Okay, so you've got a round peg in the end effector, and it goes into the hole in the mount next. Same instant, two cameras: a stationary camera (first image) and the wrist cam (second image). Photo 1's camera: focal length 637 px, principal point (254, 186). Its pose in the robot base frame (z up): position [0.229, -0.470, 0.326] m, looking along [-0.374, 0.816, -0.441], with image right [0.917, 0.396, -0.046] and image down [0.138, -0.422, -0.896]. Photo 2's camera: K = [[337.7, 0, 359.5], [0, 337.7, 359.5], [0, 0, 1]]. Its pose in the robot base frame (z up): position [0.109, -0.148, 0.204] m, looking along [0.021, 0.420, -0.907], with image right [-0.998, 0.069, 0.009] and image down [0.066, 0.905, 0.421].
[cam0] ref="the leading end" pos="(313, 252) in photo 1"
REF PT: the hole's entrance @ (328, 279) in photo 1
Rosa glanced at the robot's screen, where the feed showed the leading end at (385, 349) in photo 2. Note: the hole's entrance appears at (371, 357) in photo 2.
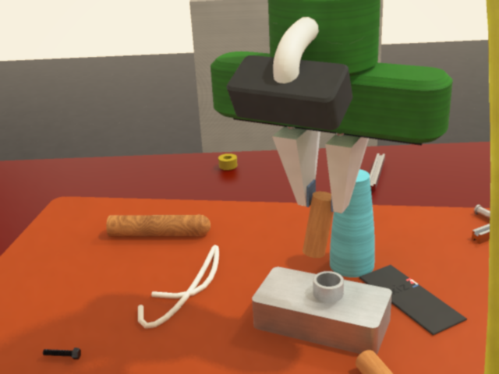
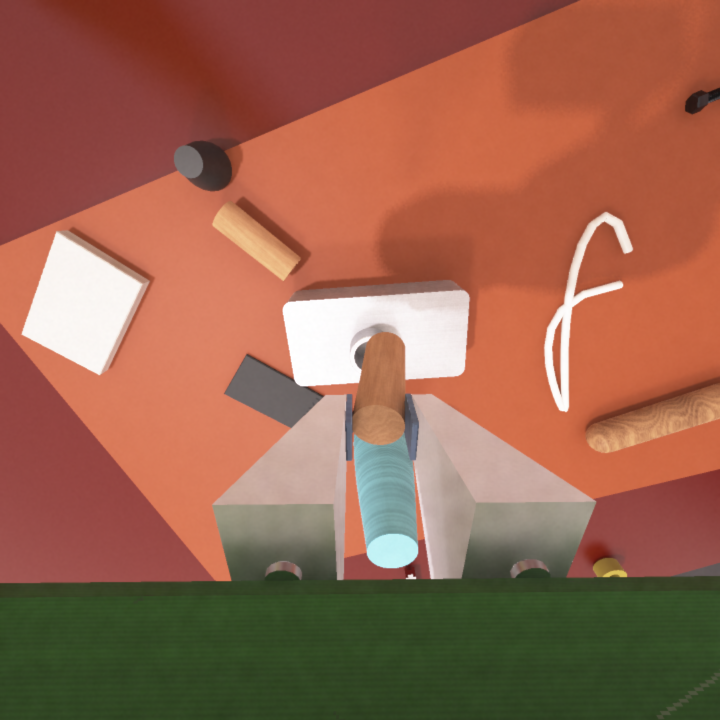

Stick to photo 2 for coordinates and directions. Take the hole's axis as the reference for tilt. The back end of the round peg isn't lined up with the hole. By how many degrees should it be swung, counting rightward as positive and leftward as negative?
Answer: +8°

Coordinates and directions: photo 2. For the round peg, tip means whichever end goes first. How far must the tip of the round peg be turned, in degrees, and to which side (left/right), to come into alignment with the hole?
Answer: 8 degrees, left

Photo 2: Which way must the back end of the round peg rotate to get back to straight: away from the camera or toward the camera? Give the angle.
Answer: Toward the camera, 7°

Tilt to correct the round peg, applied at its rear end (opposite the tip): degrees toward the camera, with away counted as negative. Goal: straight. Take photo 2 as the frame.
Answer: 7°

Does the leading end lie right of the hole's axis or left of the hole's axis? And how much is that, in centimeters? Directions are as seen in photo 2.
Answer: Right, 0.70 cm

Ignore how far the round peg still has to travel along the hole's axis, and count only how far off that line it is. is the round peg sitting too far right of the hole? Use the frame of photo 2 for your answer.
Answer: yes

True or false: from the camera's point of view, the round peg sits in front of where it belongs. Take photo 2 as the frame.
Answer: True

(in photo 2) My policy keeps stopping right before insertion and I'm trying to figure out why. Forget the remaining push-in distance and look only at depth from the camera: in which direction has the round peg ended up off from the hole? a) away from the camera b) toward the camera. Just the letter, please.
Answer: b

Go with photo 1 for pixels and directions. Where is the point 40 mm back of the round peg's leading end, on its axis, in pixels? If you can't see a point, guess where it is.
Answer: (323, 202)

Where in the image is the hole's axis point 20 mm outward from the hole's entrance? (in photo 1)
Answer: (328, 257)

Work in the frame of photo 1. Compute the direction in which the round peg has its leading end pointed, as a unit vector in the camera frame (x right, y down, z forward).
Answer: [-0.13, 0.92, 0.38]

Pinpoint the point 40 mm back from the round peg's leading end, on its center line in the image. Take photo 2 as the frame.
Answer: (378, 414)

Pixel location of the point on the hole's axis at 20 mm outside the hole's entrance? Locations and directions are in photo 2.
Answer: (373, 374)

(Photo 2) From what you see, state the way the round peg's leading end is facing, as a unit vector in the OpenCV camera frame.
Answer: [0.12, -0.54, 0.83]

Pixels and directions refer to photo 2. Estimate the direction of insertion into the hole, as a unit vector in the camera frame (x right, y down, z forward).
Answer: [-0.01, -0.42, 0.91]

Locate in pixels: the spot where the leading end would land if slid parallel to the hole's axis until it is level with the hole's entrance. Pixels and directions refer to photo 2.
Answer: (380, 322)

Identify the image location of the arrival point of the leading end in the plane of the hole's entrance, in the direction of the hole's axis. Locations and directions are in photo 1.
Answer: (313, 291)

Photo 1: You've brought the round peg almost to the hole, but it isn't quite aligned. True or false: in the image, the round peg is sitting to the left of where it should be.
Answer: True

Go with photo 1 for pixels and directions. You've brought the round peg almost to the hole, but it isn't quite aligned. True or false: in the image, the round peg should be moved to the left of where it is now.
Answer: False
